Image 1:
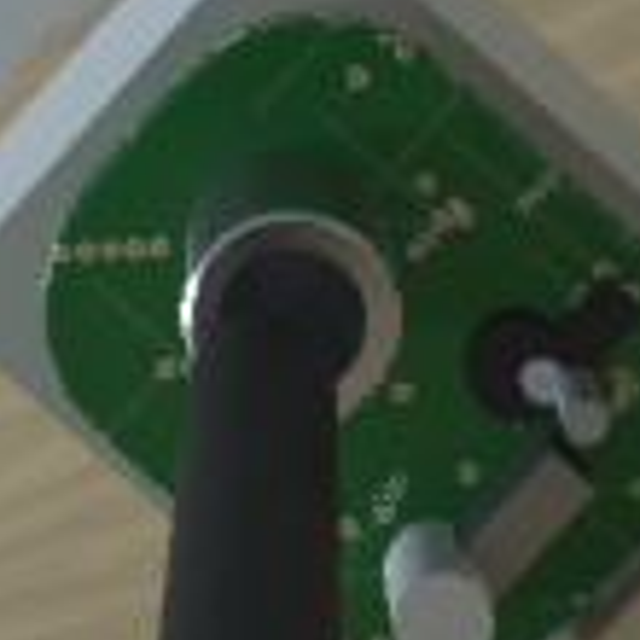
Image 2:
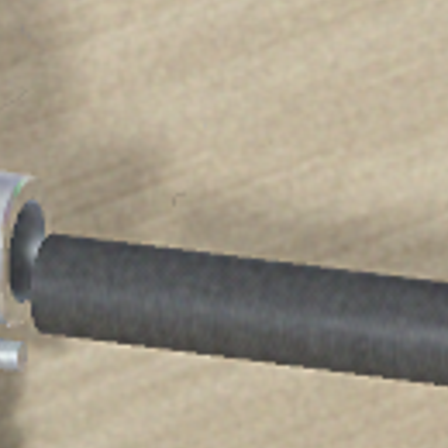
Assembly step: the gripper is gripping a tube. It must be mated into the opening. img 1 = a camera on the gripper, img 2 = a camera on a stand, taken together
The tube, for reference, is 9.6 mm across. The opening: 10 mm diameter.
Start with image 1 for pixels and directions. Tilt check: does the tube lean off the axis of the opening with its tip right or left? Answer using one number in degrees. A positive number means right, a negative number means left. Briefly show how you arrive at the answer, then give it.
Tip at (261, 386)
30 mm back along its center line: (252, 606)
If it were straight, that would be at (268, 616)
The difference has a component of 15.5 px left
At about 18.8 px/mm, that's 15.5 / 18.8 = 0.8 mm
Its rear end leans asin(0.8 / 30) = 2° that way, so its tip points right
Final answer: 2

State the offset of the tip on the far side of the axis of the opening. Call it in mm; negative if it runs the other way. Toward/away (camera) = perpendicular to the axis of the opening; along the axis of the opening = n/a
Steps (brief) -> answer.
Image 1: tip at (261, 386), opening at (292, 322)
Image 2: tip at (48, 283), opening at (26, 251)
Let g be the gap along the axis, d the offset away from image 1's camera, and s the offset to the right in image 1
s ≈ -2.2 mm
In image 1 it looks 3.8 mm out along the axis: 0.36 g + 0.93 d + 0.02 s = 3.8
In image 2 it looks 2.4 mm out along the axis: 0.94 g - 0.01 d + 0.34 s = 2.4
Solving: g = 3.4 mm, d = 2.8 mm
Final answer: 2.8
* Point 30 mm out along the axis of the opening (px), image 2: (325, 294)
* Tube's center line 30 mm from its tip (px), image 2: (348, 321)
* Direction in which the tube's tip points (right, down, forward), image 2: [-0.96, -0.15, 0.22]
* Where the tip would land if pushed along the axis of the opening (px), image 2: (15, 278)
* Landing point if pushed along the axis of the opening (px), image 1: (261, 365)

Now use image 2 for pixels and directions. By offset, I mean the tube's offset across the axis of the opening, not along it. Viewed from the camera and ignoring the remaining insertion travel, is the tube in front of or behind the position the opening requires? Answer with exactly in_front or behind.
in_front
